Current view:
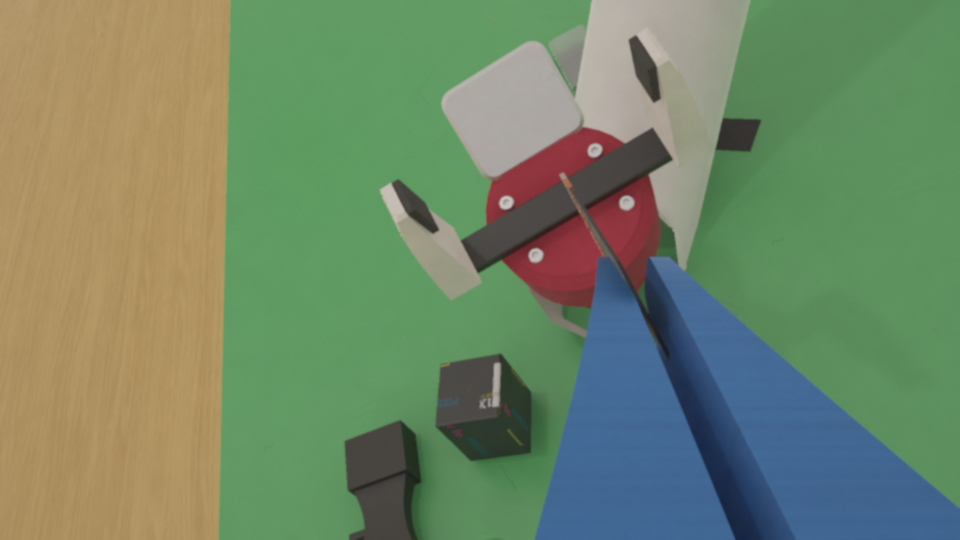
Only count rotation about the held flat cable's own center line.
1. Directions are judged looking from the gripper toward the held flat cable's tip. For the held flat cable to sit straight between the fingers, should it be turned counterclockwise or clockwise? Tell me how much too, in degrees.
29 deg clockwise

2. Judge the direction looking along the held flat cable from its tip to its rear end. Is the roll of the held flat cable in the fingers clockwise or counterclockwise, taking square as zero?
clockwise
